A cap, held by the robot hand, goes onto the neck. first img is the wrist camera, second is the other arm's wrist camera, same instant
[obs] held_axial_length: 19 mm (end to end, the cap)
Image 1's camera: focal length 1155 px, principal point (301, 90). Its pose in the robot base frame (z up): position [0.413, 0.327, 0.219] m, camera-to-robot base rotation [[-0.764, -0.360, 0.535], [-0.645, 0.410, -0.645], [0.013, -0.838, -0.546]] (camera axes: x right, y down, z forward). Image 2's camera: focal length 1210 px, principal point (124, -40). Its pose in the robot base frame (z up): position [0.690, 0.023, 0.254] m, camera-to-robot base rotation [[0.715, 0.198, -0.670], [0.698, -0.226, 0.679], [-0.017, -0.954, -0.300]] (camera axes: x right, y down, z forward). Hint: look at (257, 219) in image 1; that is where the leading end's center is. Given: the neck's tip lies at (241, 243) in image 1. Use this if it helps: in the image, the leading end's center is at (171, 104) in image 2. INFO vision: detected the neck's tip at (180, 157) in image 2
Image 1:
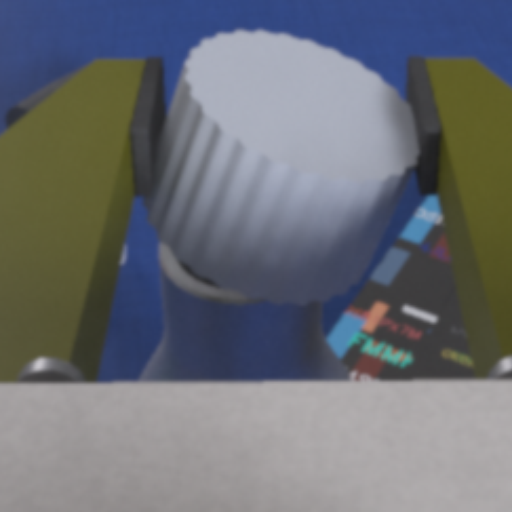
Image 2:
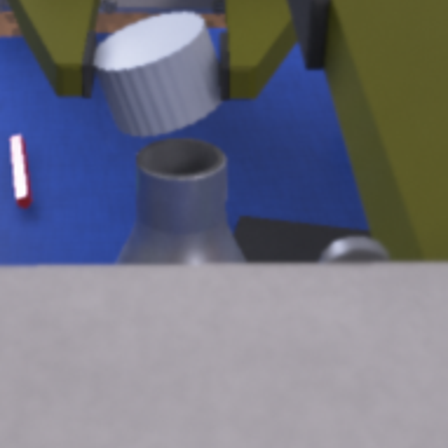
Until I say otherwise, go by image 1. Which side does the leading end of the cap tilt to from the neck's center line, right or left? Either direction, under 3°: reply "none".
Left

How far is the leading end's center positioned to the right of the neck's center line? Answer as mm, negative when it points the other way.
2

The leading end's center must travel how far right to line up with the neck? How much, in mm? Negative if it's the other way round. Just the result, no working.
-2

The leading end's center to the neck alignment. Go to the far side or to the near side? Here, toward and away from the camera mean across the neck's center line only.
Far side

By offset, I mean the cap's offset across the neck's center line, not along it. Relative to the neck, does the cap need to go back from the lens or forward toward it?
Back from the lens, 8 mm.

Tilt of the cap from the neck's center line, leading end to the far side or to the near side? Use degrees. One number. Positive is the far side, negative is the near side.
-0.9

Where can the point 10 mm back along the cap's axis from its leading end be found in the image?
(282, 160)

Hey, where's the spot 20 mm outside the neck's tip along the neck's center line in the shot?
(239, 128)

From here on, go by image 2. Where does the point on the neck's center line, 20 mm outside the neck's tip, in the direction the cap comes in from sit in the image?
(180, 86)

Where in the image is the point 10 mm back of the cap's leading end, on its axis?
(159, 71)

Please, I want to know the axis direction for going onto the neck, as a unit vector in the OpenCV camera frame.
[0.02, 0.95, 0.30]

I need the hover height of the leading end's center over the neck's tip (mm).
11 mm

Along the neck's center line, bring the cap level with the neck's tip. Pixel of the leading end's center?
(171, 143)

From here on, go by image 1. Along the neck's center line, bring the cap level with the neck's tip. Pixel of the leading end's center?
(258, 282)

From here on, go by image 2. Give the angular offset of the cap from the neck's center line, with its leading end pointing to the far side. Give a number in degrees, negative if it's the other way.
1.2
